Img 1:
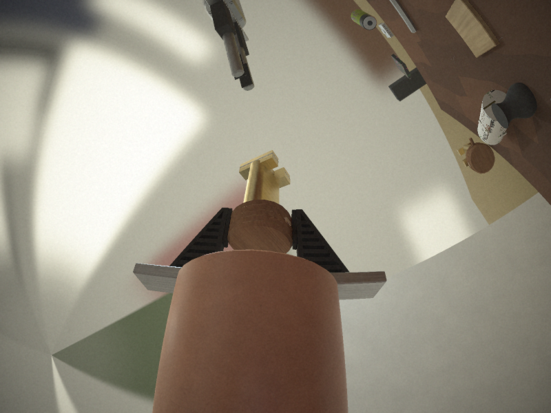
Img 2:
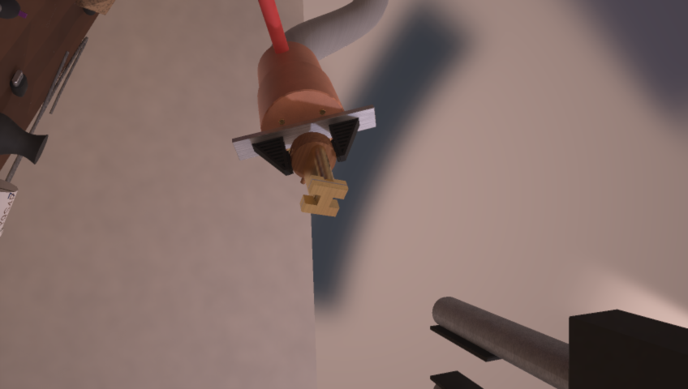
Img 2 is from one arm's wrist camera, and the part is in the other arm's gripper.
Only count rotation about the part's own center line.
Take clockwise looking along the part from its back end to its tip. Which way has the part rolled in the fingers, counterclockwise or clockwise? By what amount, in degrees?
30 deg counterclockwise
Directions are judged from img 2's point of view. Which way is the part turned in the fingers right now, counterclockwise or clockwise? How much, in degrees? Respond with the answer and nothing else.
30 deg clockwise
